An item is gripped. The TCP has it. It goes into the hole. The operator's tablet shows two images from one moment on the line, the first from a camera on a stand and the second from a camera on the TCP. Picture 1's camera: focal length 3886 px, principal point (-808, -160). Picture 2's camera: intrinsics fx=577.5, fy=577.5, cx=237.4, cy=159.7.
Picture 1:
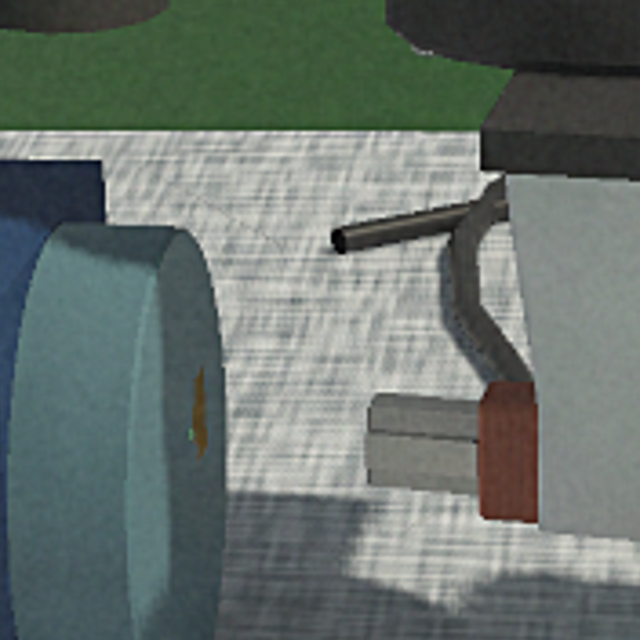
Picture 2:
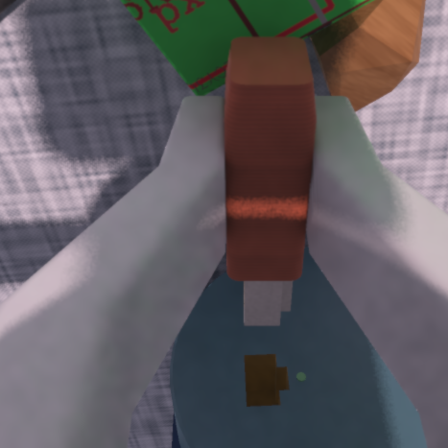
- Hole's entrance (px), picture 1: (200, 413)
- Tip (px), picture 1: (371, 438)
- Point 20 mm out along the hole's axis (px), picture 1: (346, 421)
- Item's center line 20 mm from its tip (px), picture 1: (521, 451)
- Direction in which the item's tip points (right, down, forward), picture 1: [-0.90, -0.02, 0.44]
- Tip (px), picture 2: (261, 301)
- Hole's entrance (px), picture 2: (261, 379)
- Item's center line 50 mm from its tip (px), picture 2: (269, 71)
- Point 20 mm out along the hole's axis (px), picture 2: (262, 322)
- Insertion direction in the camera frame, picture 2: [0.02, 0.79, 0.62]
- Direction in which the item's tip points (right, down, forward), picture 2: [0.00, 0.80, 0.59]
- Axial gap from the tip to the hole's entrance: 2.34 cm
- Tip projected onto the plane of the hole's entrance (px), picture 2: (260, 369)
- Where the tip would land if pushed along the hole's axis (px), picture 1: (201, 429)
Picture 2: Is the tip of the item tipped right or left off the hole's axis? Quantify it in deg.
Left, 1 degree
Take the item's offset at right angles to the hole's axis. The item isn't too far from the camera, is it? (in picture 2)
Yes, it is.
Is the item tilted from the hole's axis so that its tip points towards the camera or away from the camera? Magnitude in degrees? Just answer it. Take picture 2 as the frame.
Towards, 2 degrees
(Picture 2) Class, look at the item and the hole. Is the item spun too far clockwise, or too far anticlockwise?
clockwise
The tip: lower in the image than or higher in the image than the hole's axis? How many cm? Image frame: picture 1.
Lower, 0.22 cm
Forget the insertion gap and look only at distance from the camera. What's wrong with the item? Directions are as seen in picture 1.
Too far from the camera.
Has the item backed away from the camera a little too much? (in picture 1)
Yes
